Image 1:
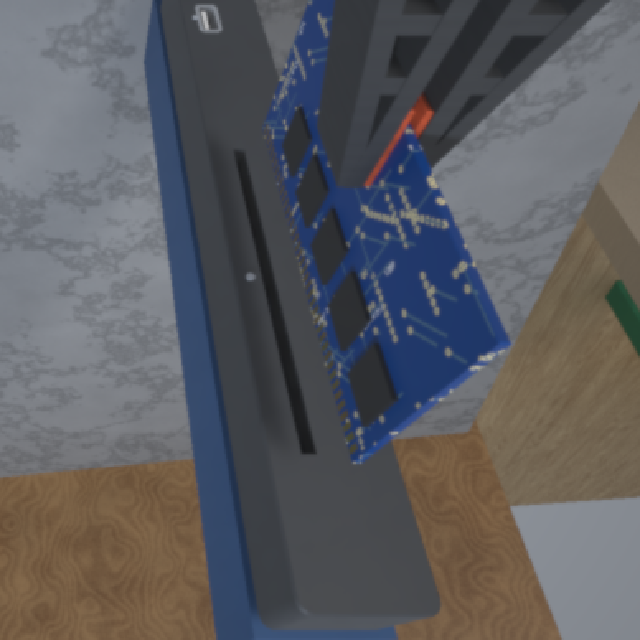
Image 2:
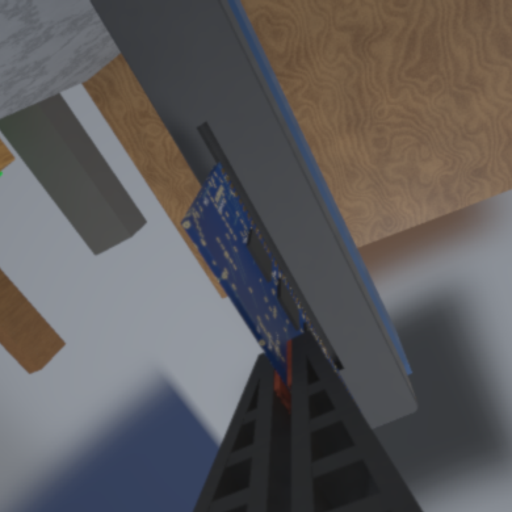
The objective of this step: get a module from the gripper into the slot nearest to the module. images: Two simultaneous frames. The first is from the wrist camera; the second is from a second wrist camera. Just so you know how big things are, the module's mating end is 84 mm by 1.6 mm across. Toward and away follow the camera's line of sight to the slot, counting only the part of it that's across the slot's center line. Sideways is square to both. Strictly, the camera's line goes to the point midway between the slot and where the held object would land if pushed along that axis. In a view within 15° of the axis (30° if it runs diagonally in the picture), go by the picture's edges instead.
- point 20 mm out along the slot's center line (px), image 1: [292, 229]
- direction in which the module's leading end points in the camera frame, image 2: [0.02, -0.56, 0.83]
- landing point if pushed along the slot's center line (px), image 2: [296, 281]
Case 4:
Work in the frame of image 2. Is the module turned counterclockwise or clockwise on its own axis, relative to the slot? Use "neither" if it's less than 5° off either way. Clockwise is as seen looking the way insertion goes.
neither
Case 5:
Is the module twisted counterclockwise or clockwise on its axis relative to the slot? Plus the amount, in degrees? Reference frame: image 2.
0°
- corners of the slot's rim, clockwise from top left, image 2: [197, 129], [207, 122], [344, 367], [335, 371]
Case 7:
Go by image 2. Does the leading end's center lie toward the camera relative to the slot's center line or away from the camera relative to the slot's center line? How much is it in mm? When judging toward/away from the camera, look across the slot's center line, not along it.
5.9 mm away
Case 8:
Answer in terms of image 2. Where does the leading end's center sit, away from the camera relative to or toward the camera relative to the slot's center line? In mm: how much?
5.9 mm away
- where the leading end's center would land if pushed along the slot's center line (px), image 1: [281, 304]
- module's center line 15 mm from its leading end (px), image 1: [325, 226]
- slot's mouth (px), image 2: [279, 263]
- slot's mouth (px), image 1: [268, 277]
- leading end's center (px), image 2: [297, 304]
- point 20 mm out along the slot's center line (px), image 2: [279, 290]
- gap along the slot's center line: 16.6 mm
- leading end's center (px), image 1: [302, 266]
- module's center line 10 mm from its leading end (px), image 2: [298, 320]
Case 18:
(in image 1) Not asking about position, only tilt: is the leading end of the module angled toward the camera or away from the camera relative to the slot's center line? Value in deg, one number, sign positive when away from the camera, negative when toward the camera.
0
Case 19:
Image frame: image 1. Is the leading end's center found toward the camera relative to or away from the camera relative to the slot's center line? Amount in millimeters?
5.3 mm toward
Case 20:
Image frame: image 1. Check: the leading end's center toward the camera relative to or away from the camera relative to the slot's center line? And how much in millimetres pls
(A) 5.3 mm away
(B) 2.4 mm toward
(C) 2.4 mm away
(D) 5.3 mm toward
D
